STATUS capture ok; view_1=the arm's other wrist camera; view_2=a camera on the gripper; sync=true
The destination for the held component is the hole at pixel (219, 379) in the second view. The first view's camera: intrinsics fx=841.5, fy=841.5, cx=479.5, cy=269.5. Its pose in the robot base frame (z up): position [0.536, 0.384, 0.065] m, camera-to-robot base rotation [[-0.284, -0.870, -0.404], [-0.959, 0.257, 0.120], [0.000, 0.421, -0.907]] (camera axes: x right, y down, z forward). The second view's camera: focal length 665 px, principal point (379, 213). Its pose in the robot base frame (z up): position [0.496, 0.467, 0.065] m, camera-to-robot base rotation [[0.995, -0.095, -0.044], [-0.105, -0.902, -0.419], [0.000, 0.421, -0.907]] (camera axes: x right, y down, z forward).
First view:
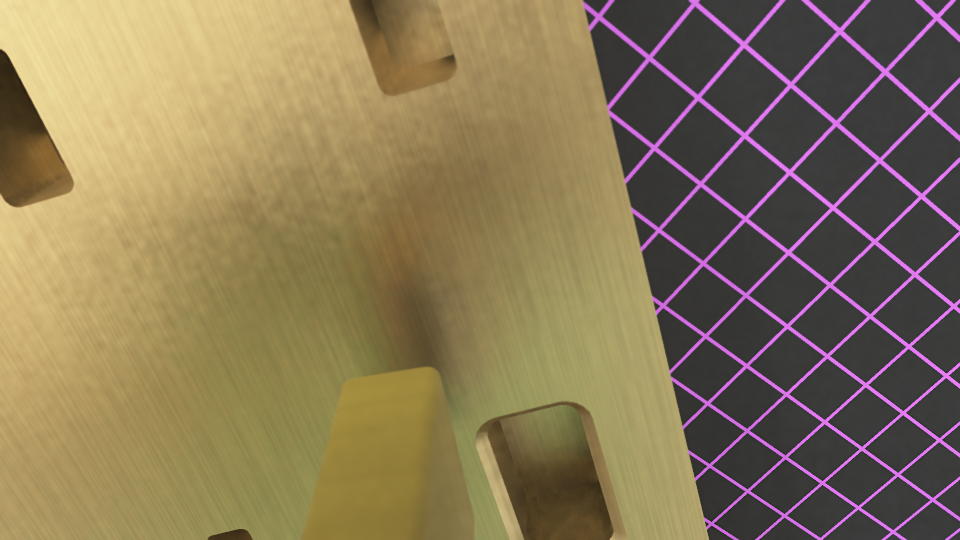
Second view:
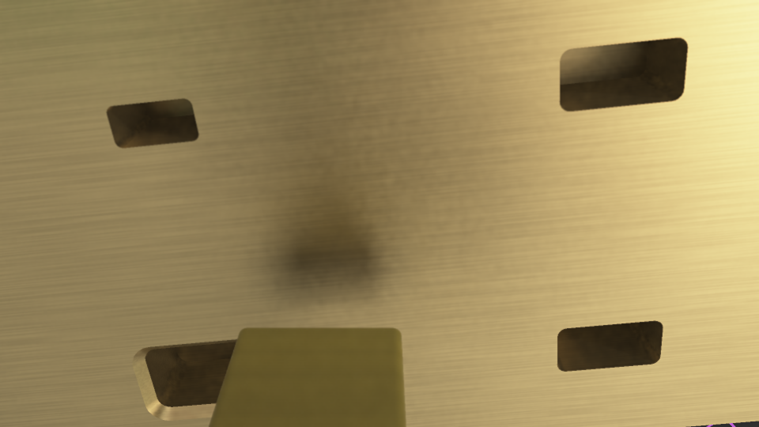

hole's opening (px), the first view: (553, 492)
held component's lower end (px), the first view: (411, 455)
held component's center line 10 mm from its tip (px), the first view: (404, 516)
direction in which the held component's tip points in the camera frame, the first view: [0.00, -0.42, 0.91]
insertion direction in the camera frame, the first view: [0.00, -0.42, 0.91]
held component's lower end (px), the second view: (321, 357)
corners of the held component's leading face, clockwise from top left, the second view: (238, 326), (401, 326), (400, 388), (245, 388)
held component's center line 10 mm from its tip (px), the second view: (315, 405)
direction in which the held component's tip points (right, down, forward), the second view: [0.00, -0.42, 0.91]
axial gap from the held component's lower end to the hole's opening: 13 mm
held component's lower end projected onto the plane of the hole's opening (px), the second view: (327, 307)
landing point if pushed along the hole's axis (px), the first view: (418, 391)

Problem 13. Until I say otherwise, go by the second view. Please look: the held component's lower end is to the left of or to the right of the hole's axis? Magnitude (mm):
15 mm right

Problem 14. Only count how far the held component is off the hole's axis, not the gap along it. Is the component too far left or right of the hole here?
right

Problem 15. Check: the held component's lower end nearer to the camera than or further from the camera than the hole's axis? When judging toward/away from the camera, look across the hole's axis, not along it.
nearer

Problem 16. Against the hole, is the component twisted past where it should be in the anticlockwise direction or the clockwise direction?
clockwise

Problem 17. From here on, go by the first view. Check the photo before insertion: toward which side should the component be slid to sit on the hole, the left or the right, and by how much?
The right, 18 mm

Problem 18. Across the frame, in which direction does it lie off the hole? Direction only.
left
